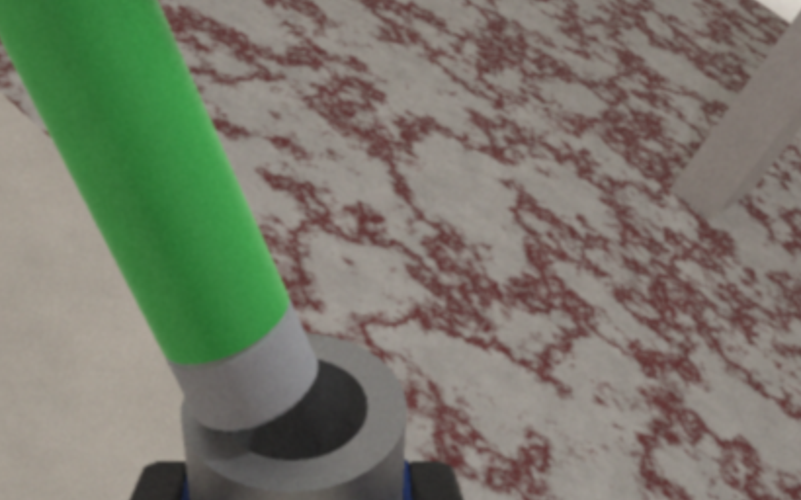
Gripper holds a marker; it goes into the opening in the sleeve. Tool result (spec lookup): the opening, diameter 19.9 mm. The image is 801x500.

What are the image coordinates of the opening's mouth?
(294, 406)
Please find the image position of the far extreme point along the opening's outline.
(290, 356)
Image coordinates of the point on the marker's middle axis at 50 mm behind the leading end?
(93, 46)
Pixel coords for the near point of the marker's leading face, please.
(255, 426)
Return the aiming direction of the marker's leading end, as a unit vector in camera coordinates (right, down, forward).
[0.34, 0.82, 0.46]
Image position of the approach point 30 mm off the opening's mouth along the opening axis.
(287, 222)
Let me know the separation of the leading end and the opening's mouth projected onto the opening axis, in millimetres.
3.0 mm
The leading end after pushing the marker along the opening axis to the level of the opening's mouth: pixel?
(259, 408)
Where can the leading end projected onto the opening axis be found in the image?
(293, 389)
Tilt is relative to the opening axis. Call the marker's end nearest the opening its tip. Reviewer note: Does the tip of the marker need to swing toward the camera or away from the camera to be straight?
The tip needs to swing 10° away from the camera.
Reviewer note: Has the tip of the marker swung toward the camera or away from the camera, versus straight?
The tip has swung 10° toward the camera.
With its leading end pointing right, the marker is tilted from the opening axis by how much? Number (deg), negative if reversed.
19
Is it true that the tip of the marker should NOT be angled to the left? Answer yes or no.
no
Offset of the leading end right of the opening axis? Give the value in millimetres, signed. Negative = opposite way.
-4.7
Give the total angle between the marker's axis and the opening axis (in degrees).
22°
